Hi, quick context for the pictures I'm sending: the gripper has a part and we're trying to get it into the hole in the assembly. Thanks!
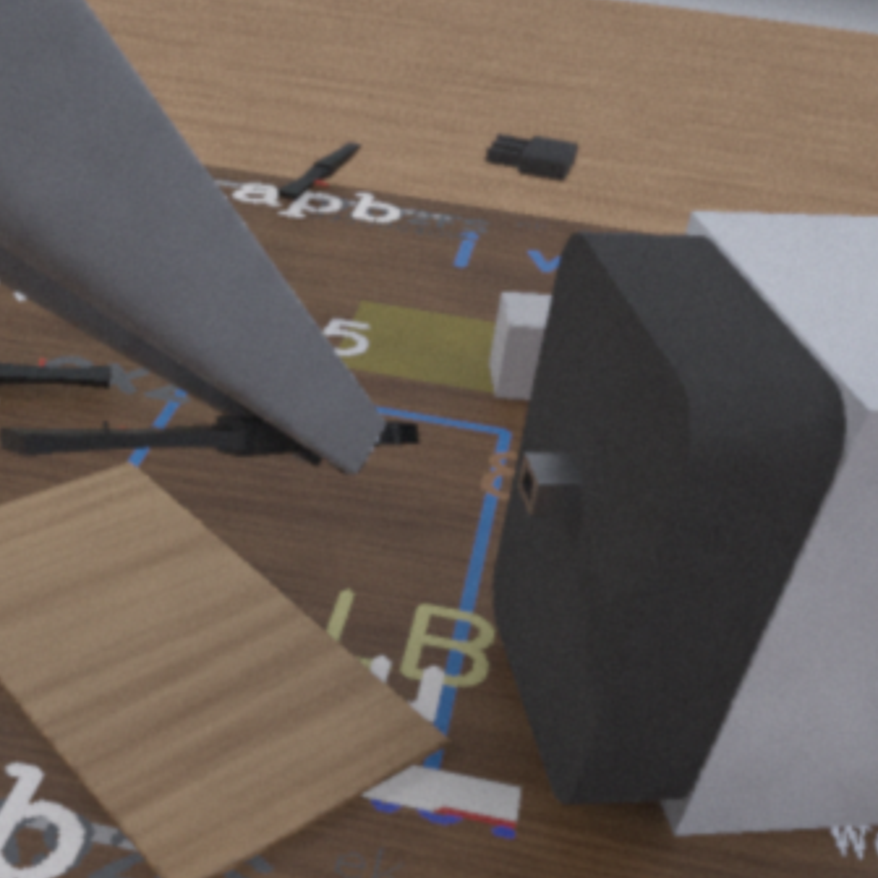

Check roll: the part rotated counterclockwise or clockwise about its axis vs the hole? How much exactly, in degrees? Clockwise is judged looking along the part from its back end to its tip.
Unclear from this view: probably between 1° counterclockwise and 35° counterclockwise. A closer look or another angle would help.

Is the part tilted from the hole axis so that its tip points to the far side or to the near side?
Far side

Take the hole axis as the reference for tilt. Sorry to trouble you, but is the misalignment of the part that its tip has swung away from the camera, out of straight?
Yes

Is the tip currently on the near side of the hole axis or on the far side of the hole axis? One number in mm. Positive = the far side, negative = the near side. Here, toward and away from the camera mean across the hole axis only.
-5.9

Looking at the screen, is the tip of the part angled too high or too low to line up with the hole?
Too high

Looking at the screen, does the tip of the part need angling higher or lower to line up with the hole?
Lower
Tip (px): (410, 432)
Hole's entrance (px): (527, 484)
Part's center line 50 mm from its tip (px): (159, 438)
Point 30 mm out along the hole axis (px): (370, 485)

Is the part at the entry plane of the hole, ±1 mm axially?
No
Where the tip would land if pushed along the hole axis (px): (539, 432)
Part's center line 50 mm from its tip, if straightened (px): (125, 431)
